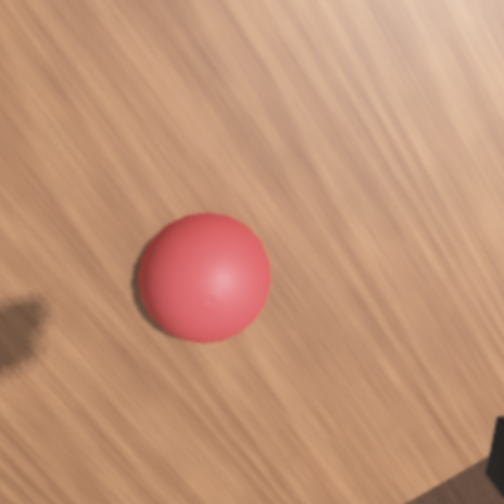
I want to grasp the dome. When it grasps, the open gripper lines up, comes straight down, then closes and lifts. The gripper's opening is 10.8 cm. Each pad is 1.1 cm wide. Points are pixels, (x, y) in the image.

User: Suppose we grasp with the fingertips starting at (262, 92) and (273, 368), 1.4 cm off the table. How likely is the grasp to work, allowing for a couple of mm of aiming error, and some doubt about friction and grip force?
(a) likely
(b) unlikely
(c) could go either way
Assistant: b
